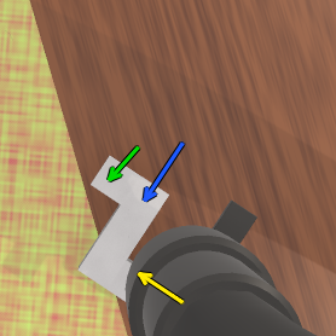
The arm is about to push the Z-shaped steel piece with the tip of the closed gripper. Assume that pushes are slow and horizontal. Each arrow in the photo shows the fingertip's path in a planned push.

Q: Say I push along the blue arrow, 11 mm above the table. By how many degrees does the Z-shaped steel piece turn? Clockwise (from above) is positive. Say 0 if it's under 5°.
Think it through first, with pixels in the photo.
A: The push goes from [182, 144] to [145, 199].
In the photo, it goes mostly down.
The center of mass is at [123, 230].
The push's line passes through the center of mass.
Pushing down, through the center of mass, slides it with almost no turn.
Answer: 0
